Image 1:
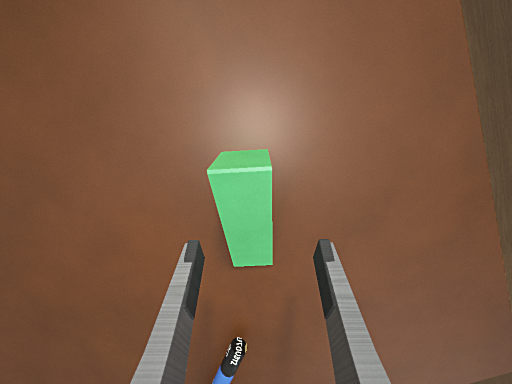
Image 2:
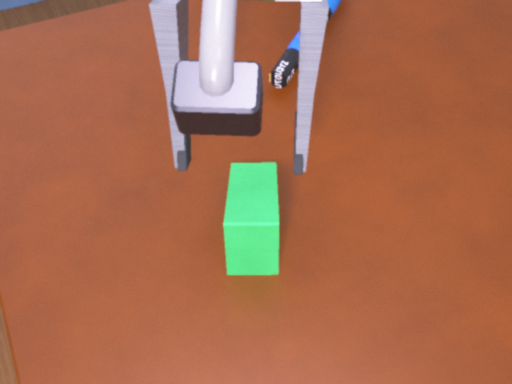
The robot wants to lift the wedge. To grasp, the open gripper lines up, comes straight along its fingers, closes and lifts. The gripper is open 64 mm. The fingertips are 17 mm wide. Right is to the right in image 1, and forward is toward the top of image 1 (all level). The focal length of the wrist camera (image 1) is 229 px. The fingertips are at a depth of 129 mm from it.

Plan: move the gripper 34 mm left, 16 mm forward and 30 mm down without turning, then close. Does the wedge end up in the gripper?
No
